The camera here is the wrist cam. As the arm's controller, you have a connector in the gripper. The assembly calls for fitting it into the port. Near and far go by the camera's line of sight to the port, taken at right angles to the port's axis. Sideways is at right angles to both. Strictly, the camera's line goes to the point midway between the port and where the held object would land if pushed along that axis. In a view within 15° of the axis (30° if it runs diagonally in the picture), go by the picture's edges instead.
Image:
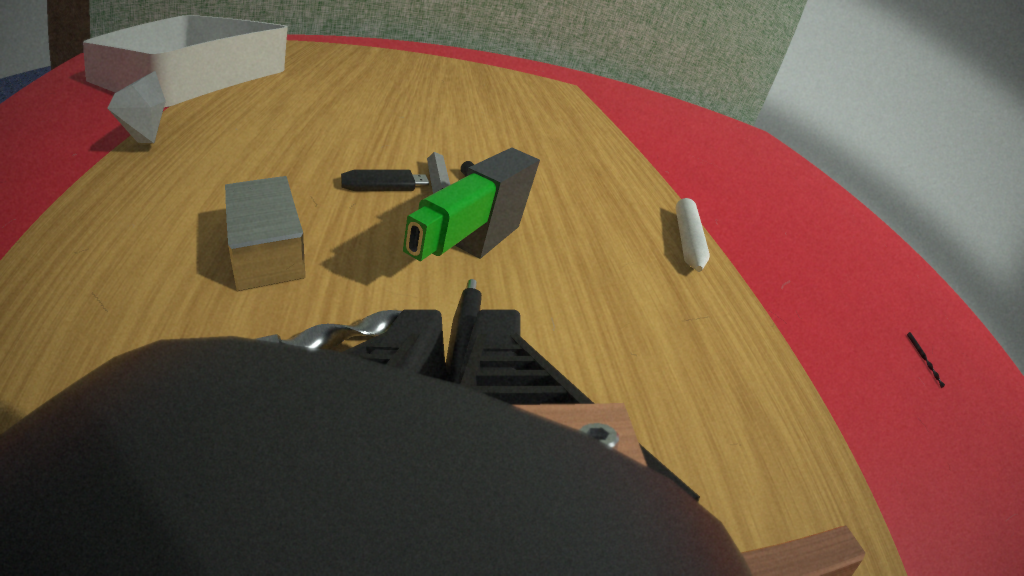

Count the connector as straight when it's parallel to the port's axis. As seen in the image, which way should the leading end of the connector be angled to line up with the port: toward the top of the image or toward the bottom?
bottom

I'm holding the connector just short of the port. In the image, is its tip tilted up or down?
Up

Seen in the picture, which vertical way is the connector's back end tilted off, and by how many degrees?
Down, 23°

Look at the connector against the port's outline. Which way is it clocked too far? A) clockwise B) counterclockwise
A

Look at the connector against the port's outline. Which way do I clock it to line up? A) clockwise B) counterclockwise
B

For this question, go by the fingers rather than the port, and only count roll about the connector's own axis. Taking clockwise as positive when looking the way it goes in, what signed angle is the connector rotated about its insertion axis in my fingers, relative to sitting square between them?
20°

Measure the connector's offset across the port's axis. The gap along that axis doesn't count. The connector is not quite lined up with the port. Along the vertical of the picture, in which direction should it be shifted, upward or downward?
Upward

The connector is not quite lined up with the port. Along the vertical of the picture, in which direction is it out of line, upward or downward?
Downward

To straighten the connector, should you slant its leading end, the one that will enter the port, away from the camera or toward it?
toward

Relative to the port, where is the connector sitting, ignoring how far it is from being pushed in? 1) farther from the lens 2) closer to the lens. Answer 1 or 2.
2

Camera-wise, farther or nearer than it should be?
Nearer

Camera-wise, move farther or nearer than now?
Farther
